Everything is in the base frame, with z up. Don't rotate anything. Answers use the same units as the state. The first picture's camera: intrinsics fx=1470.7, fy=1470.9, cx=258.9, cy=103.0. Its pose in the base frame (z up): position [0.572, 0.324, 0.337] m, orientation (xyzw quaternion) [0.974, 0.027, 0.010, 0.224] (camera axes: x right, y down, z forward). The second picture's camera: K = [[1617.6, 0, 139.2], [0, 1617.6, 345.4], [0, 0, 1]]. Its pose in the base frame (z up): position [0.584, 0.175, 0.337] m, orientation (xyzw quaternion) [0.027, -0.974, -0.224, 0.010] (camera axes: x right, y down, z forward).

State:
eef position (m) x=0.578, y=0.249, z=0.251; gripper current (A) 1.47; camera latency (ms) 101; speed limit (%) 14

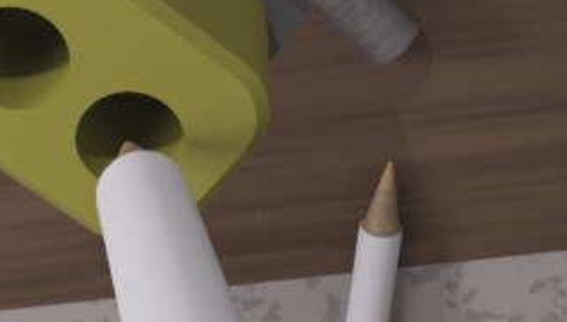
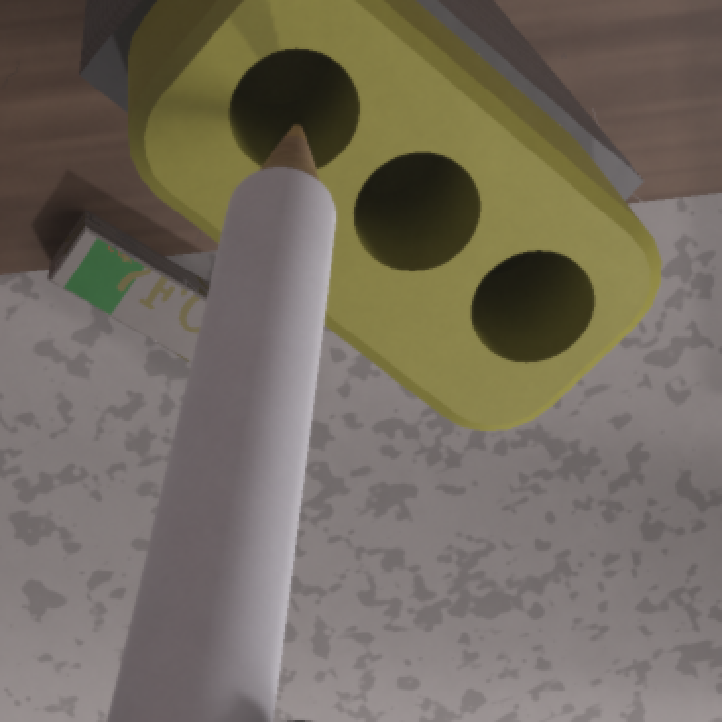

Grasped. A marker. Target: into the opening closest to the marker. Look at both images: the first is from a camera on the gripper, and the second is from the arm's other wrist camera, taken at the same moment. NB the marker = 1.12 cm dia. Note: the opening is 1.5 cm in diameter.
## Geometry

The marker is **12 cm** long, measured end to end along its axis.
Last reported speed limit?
14%

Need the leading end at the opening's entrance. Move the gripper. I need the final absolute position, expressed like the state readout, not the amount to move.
x=0.578, y=0.248, z=0.248
